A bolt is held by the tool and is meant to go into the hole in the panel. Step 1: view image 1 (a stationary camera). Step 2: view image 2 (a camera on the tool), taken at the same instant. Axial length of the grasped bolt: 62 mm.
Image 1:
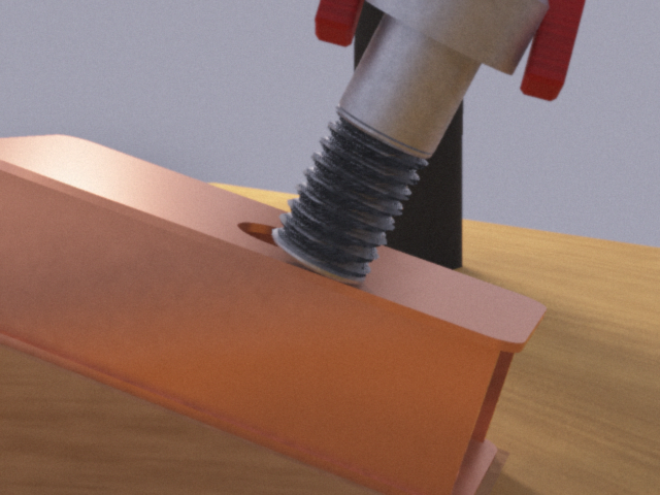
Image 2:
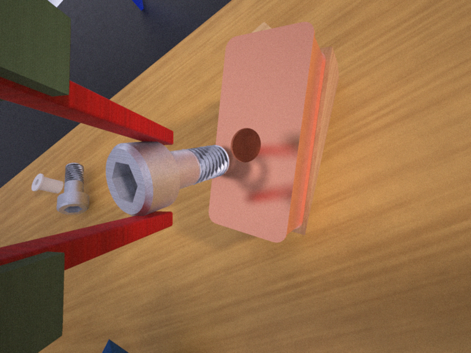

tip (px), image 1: (317, 259)
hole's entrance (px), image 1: (286, 239)
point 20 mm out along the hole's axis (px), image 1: (316, 143)
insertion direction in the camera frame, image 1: [-0.30, 0.94, 0.18]
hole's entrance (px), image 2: (245, 145)
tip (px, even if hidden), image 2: (217, 160)
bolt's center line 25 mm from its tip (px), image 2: (189, 167)
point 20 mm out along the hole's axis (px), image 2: (226, 141)
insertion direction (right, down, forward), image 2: [0.52, -0.02, 0.85]
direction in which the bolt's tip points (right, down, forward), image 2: [0.54, -0.19, 0.82]
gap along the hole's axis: 0.0018 m
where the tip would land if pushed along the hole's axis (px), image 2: (219, 160)
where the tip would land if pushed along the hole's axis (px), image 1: (314, 268)

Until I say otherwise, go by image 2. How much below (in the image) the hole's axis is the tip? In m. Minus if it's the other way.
0.0111

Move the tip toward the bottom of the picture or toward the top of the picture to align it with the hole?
up

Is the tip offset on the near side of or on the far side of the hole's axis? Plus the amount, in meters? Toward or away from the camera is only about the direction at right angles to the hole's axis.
0.0176 m to the far side

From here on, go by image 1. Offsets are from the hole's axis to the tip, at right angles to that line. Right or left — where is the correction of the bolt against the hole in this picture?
Left

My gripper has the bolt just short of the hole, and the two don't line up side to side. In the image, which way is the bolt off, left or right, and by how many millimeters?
Right, 6.7 mm
